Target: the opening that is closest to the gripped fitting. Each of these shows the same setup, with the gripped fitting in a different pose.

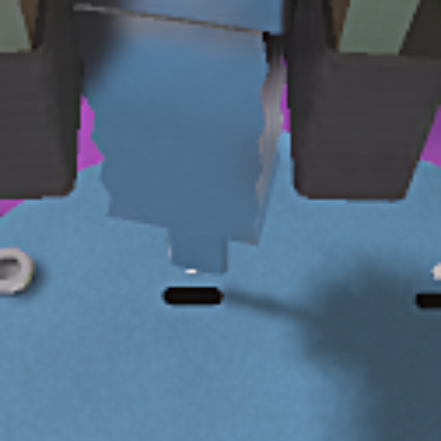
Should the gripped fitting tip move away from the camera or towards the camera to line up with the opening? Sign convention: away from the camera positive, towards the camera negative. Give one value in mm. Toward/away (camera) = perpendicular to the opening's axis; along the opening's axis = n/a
-1

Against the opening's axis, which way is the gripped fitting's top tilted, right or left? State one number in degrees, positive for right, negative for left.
-2

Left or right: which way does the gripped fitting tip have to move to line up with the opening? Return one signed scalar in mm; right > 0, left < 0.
-1

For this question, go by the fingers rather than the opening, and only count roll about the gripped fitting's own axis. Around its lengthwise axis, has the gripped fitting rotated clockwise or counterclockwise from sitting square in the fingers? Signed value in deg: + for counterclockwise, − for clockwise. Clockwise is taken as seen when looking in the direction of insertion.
-14
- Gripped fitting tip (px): (199, 263)
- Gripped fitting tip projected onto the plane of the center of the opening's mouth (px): (198, 288)

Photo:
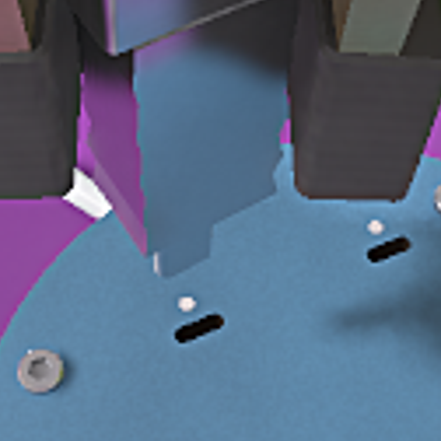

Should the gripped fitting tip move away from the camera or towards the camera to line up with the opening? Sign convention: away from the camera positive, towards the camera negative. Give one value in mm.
3

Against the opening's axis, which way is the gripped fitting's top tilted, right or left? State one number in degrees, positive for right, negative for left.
0

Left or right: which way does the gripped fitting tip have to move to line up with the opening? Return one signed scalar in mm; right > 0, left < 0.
2

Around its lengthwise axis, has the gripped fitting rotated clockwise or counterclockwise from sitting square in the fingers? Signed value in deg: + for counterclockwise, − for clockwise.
31
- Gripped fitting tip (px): (184, 261)
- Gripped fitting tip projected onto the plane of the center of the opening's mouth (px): (184, 344)
